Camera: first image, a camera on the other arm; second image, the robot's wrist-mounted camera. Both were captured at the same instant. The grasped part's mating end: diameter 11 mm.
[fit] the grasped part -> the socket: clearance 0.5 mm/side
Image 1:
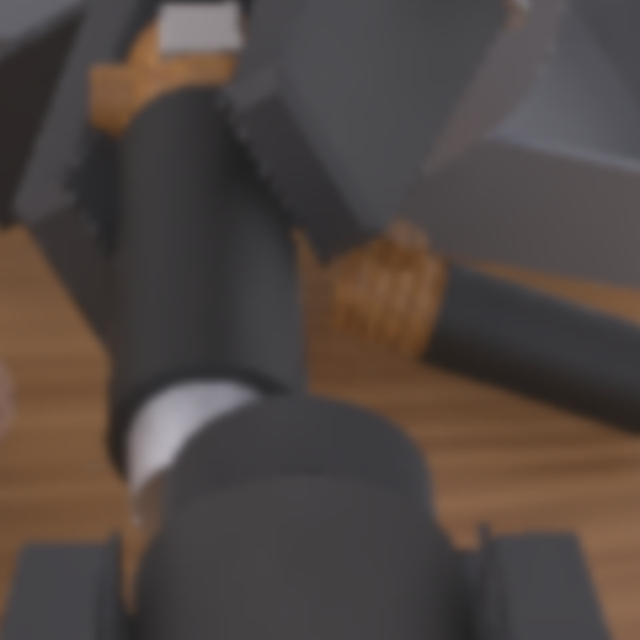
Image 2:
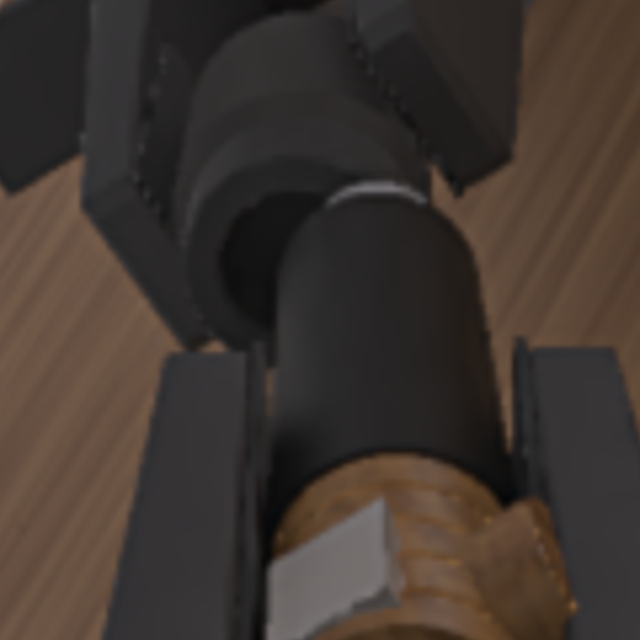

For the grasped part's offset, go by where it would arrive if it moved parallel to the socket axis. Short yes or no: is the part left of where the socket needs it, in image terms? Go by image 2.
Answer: No
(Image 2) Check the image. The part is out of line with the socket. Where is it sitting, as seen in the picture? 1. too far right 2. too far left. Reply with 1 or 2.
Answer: 1
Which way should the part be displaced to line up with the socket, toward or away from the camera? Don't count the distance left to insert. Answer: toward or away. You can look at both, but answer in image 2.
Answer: away
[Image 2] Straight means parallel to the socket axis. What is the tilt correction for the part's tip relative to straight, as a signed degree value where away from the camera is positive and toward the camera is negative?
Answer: -2°
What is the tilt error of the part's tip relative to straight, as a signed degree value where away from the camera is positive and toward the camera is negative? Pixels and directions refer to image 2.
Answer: +2°
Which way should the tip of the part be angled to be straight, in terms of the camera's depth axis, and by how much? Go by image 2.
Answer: Toward the camera, 2°
